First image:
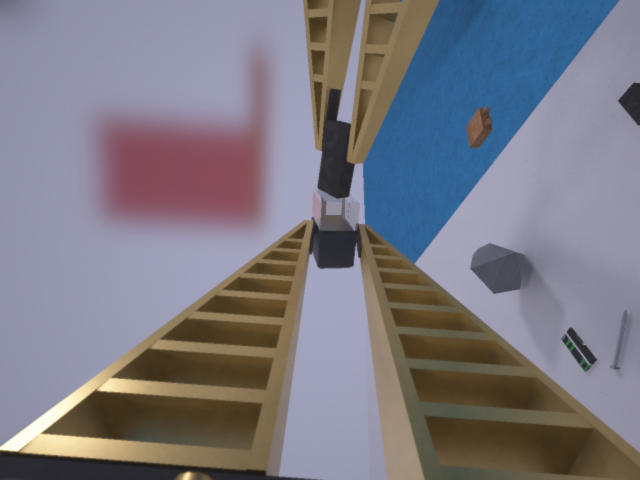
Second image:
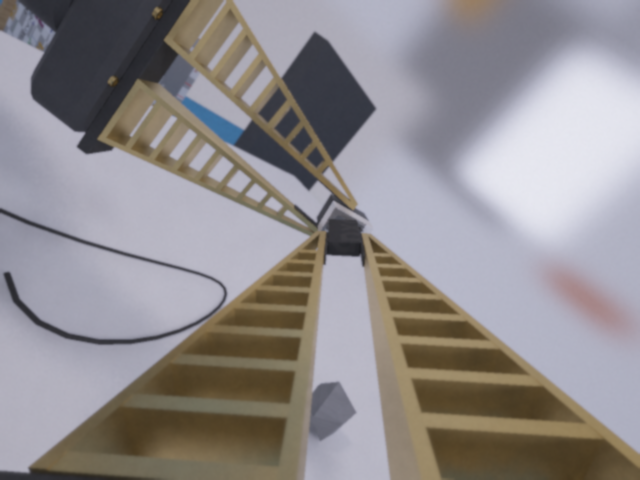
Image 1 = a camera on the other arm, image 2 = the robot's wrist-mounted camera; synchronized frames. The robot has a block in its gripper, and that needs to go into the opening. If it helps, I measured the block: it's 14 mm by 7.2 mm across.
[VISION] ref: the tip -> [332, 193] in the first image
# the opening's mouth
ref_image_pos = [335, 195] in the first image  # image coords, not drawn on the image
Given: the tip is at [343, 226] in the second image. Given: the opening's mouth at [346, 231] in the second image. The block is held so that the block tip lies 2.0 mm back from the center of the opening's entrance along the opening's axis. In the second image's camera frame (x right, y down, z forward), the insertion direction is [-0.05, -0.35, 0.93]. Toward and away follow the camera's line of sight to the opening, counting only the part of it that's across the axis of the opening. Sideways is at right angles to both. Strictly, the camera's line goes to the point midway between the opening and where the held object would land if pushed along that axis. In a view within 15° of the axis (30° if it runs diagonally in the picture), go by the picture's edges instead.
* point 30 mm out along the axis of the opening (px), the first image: [340, 124]
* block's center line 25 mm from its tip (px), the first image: [342, 133]
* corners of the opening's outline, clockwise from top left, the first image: [320, 190], [341, 191], [351, 200], [327, 200]
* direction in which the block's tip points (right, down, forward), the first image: [-0.14, 0.89, 0.43]
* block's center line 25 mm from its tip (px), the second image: [343, 245]
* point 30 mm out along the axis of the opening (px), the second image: [354, 254]
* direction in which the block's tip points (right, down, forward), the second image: [0.05, -0.37, 0.93]
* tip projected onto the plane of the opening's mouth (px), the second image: [342, 224]
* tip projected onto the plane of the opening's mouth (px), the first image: [332, 197]
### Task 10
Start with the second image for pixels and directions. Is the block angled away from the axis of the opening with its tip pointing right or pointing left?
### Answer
right
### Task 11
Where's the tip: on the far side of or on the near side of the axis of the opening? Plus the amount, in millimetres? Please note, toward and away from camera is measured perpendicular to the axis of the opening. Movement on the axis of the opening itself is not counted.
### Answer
near side, 4 mm
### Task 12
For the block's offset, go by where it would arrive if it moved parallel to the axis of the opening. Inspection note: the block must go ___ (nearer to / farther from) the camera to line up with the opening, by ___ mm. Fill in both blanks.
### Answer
Farther from, 4 mm
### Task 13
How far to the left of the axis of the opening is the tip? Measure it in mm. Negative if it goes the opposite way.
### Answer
+1
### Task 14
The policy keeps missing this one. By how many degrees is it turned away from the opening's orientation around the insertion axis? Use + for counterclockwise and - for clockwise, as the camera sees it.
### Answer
29°
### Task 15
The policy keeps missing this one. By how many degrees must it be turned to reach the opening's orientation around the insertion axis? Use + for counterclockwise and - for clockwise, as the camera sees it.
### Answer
-29°
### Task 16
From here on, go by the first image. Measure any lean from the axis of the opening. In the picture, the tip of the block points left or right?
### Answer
left
